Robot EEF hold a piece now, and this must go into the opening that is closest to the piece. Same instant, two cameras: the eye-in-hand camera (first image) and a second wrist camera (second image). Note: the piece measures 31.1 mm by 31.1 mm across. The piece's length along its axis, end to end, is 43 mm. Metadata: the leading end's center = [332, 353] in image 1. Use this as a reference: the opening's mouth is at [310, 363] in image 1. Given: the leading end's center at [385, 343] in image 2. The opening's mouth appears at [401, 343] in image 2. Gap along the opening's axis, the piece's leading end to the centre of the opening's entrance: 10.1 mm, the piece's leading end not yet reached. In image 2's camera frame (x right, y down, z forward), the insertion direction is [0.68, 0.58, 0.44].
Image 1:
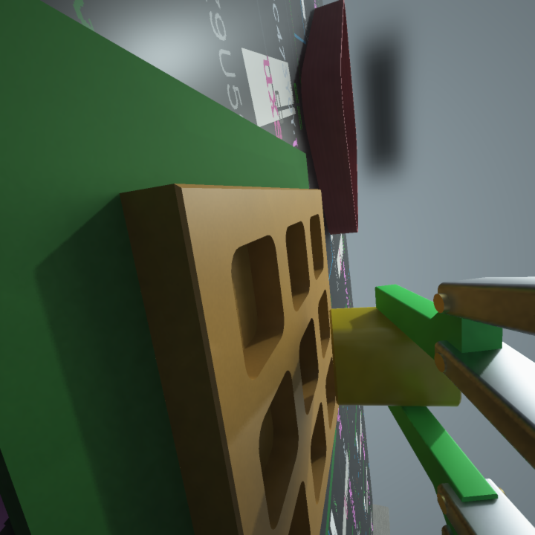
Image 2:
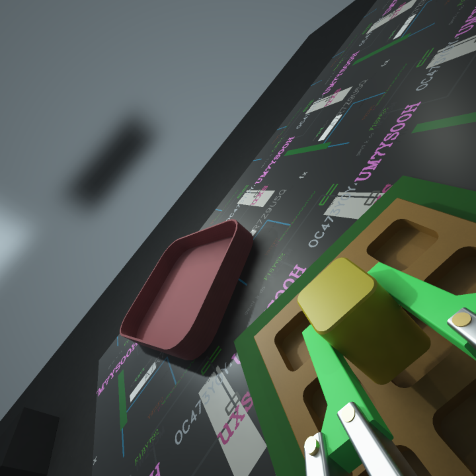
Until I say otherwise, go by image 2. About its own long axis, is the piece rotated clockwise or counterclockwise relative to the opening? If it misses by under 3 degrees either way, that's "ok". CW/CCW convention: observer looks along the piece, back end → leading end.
ok
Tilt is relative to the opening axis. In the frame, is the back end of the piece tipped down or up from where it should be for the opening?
up
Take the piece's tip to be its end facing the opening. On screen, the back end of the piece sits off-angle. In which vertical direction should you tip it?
Down
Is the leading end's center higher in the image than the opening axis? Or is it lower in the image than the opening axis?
lower
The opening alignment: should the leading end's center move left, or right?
right
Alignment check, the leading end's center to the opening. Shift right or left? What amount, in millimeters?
4.9 mm right
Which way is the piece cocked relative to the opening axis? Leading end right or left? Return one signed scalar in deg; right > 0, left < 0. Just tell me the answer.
2
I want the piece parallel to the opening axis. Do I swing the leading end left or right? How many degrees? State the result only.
2 degrees left
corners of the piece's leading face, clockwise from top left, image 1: [329, 307], [333, 367], [336, 408], [330, 335]
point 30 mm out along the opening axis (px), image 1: [384, 367]
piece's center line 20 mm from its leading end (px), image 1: [383, 352]
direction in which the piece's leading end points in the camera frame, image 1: [-0.98, 0.08, 0.19]
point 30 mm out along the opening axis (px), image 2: [373, 315]
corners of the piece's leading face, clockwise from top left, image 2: [346, 342], [388, 305], [434, 343], [380, 388]
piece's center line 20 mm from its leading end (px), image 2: [361, 320]
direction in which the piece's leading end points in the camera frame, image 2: [0.71, 0.64, 0.30]
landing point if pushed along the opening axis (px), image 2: [394, 351]
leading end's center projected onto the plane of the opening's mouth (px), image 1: [308, 352]
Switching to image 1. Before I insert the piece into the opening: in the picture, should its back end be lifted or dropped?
Dropped
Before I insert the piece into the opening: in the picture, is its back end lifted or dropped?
Lifted
